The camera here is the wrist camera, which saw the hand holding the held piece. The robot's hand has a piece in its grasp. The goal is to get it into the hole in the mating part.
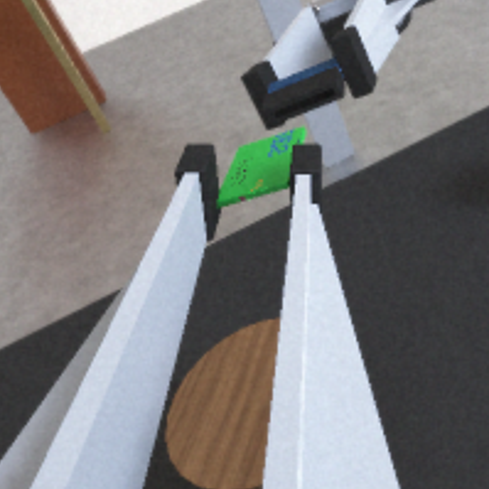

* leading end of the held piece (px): (272, 138)
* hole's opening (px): (302, 104)
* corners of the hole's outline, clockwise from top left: (269, 113), (332, 88), (336, 95), (273, 119)
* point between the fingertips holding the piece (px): (256, 178)
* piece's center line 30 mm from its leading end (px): (253, 191)
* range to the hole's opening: 21.4 cm
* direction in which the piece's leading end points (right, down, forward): [0.10, -0.55, 0.83]
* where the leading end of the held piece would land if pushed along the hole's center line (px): (279, 112)
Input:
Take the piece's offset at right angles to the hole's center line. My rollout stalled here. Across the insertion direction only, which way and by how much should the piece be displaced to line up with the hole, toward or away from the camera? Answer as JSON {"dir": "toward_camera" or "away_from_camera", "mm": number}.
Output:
{"dir": "toward_camera", "mm": 5.3}
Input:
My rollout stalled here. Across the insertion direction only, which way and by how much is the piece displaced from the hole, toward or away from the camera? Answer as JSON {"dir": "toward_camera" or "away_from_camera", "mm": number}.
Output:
{"dir": "away_from_camera", "mm": 5.3}
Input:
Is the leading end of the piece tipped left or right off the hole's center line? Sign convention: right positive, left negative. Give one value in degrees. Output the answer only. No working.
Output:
2.8
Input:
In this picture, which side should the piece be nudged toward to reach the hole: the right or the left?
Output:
It should be nudged toward the right.
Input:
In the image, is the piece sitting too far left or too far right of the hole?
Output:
Left
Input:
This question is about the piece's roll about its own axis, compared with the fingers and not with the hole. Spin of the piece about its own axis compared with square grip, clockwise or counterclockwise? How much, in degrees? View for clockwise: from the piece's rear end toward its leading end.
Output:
counterclockwise, 23.1 deg
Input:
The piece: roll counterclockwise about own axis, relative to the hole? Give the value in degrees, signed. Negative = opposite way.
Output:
-1.7
